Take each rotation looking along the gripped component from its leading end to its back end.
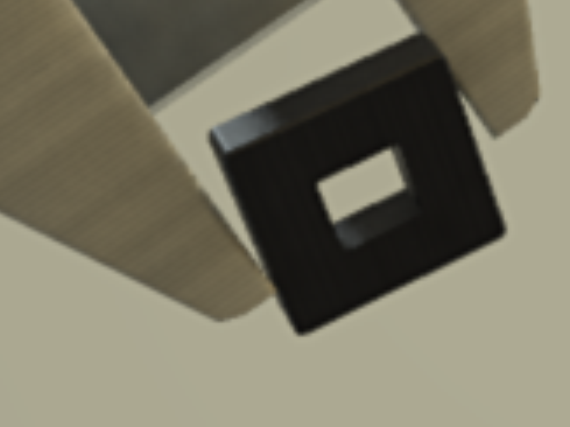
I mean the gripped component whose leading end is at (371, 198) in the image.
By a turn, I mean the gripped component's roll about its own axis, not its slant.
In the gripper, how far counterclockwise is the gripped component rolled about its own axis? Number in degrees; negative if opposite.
-11
